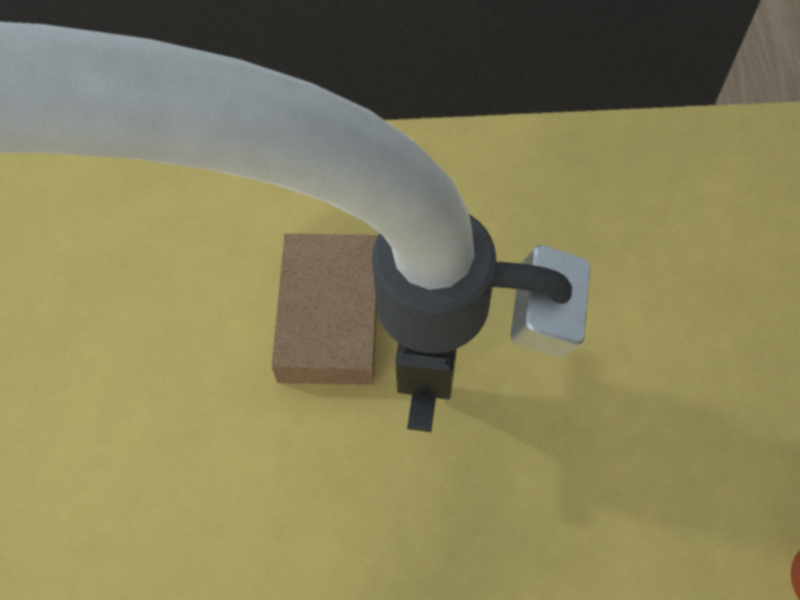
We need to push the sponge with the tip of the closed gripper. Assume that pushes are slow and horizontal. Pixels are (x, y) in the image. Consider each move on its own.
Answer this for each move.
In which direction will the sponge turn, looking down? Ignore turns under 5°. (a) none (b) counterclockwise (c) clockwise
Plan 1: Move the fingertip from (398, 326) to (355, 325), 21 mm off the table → c
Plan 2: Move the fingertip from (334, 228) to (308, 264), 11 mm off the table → b
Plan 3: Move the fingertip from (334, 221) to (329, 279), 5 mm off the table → a
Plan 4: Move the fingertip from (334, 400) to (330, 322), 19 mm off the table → a
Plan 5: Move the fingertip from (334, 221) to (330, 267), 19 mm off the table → a
